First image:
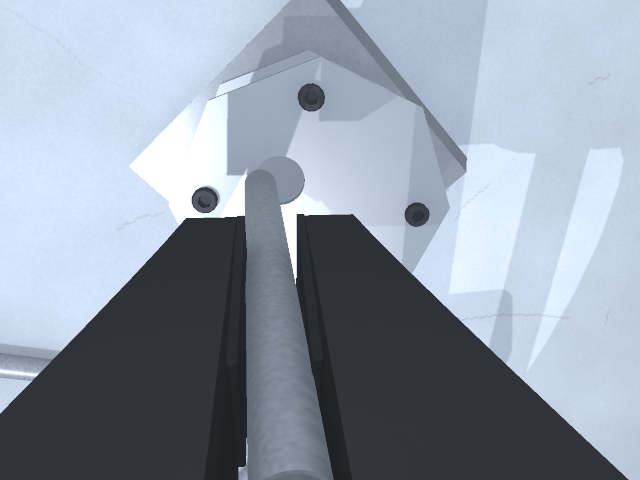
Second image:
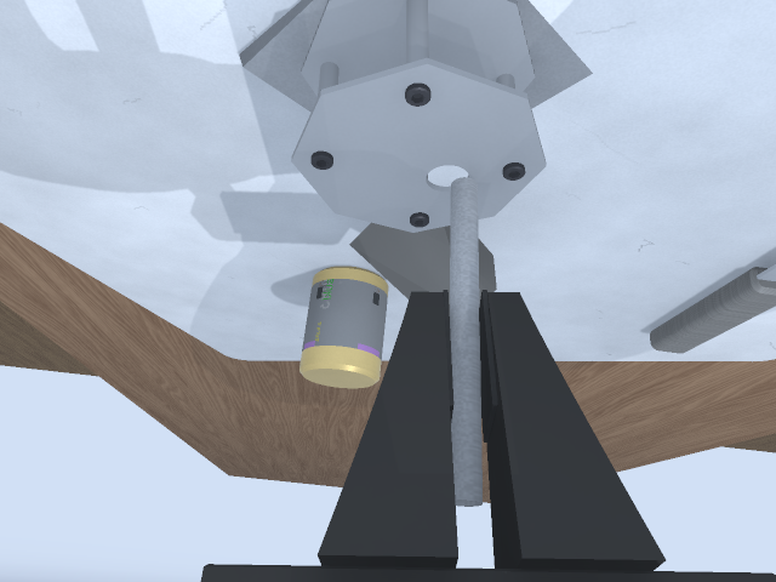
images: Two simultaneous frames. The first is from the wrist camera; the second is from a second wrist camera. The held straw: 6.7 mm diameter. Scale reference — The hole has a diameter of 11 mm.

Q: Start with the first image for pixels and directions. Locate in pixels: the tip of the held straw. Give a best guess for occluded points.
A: (260, 184)

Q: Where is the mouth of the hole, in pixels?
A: (279, 181)

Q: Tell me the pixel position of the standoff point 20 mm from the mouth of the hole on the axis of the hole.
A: (282, 212)

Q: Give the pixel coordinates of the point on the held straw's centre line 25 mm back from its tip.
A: (265, 231)

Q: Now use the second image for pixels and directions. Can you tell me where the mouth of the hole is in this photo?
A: (447, 178)

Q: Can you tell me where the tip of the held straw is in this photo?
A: (464, 185)

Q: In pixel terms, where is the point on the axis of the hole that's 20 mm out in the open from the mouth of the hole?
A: (449, 246)

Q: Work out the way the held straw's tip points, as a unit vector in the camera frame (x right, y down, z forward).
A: [0.06, -0.88, 0.48]

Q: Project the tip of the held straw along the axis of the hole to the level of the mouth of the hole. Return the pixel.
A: (463, 178)

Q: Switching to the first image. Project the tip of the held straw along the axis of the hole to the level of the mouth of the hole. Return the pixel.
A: (260, 181)

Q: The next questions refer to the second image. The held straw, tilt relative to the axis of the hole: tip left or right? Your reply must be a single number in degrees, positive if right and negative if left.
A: 2

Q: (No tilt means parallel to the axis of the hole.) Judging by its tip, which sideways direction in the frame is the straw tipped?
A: Right

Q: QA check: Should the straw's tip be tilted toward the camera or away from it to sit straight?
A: The tip should be tilted 2° toward the camera.

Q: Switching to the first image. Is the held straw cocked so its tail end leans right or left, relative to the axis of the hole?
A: right

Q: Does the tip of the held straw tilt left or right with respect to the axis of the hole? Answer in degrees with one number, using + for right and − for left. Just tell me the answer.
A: -2
